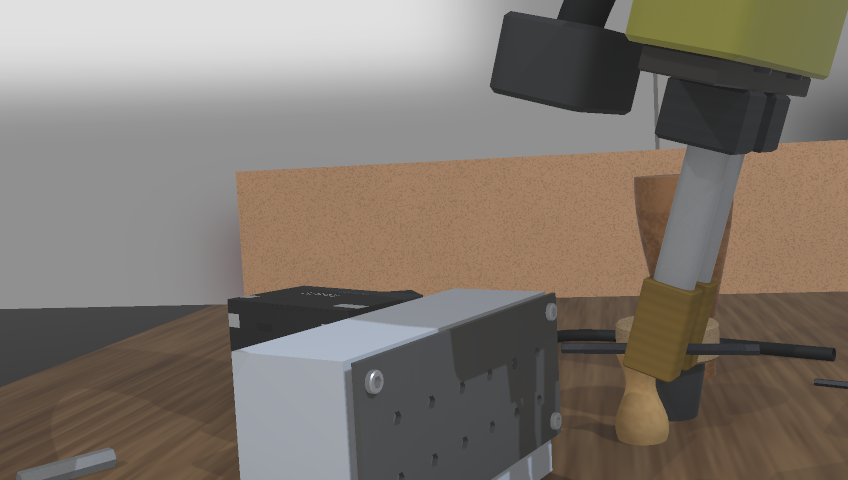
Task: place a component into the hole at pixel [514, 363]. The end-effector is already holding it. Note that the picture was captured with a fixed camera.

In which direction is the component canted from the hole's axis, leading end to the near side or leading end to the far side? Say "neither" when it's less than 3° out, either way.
near side
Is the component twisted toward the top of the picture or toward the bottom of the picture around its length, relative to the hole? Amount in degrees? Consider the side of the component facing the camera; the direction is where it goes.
Hard to tell from this view: somewhere between 23° up and 18° down. A closer look or another angle would help.
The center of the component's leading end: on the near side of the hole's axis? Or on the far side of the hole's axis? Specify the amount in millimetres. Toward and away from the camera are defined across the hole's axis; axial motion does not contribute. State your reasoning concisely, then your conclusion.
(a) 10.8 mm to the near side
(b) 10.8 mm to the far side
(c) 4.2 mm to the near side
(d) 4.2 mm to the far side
Leading end at (561, 348), hole at (514, 363)
Gap along the axis ≈ 17.1 mm
Pushed straight in, it lands at (509, 344)
Its miss has a component of 6.2 px to the near side
Scale that way ≈ 1.48 px/mm
Offset = 6.2 / 1.48 = 4.2 mm
So: c
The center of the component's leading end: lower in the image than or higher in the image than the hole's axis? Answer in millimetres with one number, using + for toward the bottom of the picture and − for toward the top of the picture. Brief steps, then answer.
Leading end at (561, 348), hole at (514, 363)
Gap along the axis ≈ 17.1 mm
Pushed straight in, it lands at (509, 344)
Its miss has a component of 18.4 px toward the top of the picture
Scale that way ≈ 3.3 px/mm
Offset = 18.4 / 3.3 = 5.6 mm
So: -5.6
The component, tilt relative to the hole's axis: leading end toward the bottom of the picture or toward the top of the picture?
down
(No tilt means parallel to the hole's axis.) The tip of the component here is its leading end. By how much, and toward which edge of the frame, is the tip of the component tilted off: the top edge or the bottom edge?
4° toward the bottom edge
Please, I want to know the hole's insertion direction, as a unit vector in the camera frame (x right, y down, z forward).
[-0.84, 0.00, 0.54]
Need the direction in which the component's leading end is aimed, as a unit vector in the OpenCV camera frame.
[-0.94, 0.03, 0.33]
